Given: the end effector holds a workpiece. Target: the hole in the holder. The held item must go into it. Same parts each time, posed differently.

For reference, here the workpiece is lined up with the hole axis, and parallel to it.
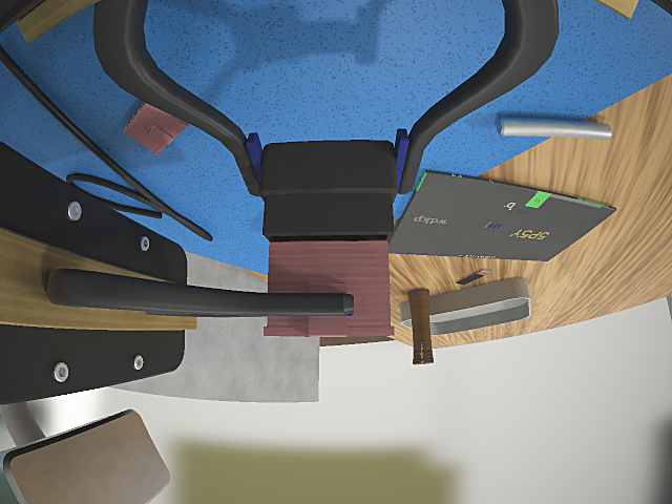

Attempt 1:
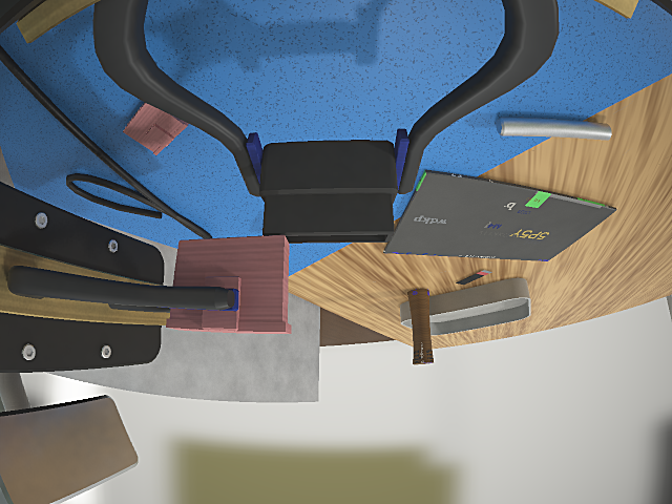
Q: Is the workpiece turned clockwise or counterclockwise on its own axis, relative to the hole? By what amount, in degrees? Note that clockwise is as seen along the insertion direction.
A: counterclockwise, 1°
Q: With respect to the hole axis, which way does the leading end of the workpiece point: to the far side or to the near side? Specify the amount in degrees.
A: far side, 7°
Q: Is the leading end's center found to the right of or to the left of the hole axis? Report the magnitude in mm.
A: left, 22.8 mm
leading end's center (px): (232, 241)
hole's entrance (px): (328, 238)
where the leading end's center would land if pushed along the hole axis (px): (232, 238)
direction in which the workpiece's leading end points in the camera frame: [-0.02, -0.94, 0.33]
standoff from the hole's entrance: 0.7 mm

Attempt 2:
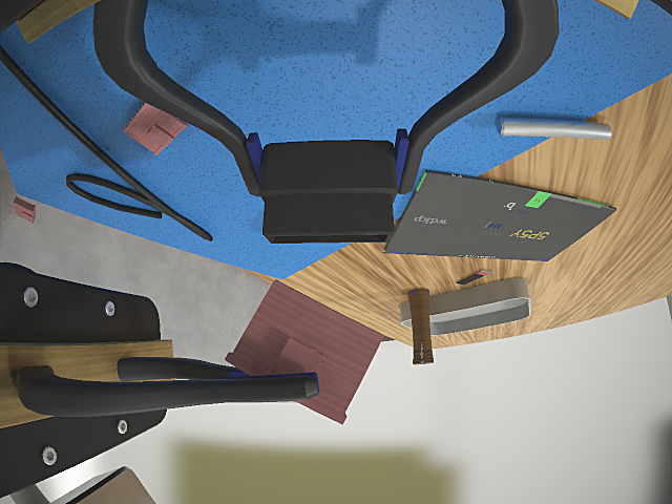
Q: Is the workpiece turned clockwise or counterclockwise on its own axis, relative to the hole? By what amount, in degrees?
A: clockwise, 2°
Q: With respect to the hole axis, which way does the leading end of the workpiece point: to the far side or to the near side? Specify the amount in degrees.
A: far side, 9°
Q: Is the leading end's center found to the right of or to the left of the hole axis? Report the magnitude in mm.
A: 0.0 mm
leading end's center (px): (328, 309)
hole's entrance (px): (328, 238)
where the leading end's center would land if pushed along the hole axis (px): (328, 238)
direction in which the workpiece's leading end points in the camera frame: [0.46, -0.82, 0.33]
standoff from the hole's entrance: 16.3 mm

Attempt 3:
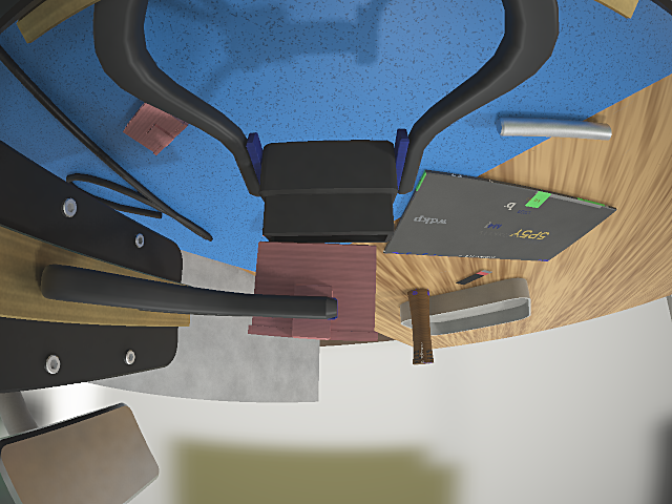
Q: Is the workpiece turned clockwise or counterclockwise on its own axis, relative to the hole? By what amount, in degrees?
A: 0°
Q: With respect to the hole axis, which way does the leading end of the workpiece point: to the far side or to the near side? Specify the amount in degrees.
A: 0°
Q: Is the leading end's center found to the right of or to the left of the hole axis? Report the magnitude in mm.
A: left, 2.6 mm
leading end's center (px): (317, 245)
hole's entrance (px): (328, 238)
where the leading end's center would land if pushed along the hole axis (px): (317, 239)
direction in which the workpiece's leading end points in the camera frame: [0.04, -0.97, 0.22]
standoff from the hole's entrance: 1.6 mm
